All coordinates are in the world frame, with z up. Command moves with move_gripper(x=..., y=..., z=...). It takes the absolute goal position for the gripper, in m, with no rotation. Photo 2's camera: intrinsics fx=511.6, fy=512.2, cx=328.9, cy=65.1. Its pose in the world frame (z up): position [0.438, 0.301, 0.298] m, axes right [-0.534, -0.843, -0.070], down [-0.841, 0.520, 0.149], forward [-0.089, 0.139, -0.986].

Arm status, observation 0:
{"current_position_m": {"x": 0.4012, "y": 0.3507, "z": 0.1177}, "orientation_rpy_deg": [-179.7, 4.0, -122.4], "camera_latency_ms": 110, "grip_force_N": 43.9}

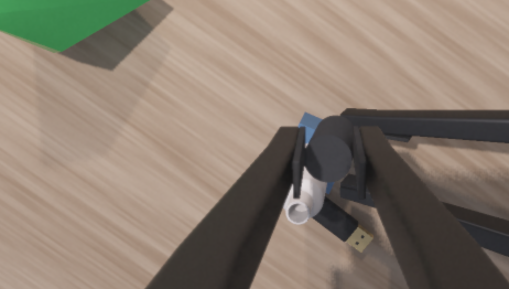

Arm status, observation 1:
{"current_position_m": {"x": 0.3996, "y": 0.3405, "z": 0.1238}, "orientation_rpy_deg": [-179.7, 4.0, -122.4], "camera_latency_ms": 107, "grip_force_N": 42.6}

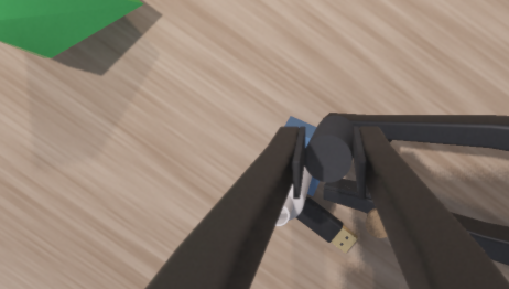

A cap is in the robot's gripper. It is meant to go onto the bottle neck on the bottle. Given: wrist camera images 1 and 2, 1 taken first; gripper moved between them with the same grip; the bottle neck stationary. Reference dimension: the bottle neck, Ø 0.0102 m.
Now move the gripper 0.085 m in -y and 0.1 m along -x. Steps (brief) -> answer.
Now at {"x": 0.3996, "y": 0.3405, "z": 0.1238}
Move by {"x": -0.1000, "y": -0.0850, "z": 0.0000}
x: 0.3996 - 0.1000 = 0.2996
y: 0.3405 - 0.0850 = 0.2555
z: 0.1238 + 0.0000 = 0.1238
Answer: move_gripper(x=0.2996, y=0.2555, z=0.1238)

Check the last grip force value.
42.6 N

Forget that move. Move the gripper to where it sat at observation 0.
move_gripper(x=0.4012, y=0.3507, z=0.1177)
